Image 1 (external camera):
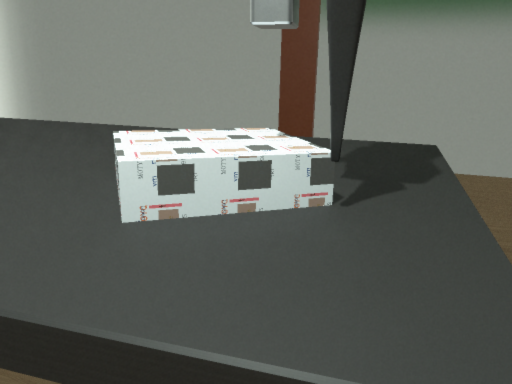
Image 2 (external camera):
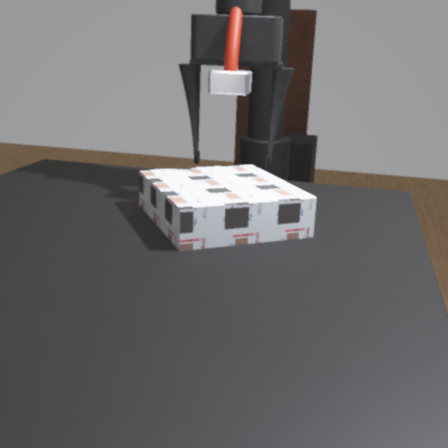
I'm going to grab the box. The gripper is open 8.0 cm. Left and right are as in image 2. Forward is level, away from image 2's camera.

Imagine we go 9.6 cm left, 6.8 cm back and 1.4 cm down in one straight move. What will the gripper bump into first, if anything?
The box
